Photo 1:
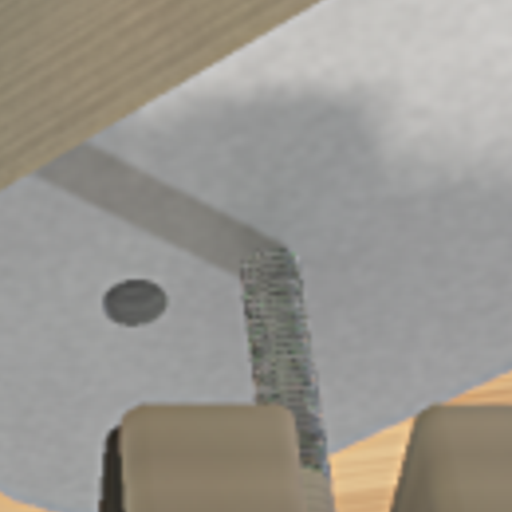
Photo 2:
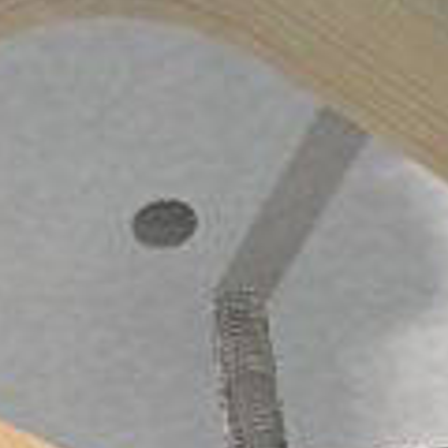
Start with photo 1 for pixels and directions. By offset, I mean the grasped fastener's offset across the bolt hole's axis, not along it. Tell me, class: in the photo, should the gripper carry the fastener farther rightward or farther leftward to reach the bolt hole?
It should carry it farther leftward.
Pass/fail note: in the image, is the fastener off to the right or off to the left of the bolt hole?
Off to the right
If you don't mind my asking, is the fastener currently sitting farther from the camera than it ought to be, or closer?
closer
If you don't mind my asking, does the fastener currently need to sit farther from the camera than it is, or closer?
farther
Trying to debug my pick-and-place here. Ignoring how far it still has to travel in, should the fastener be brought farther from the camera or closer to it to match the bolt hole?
Farther
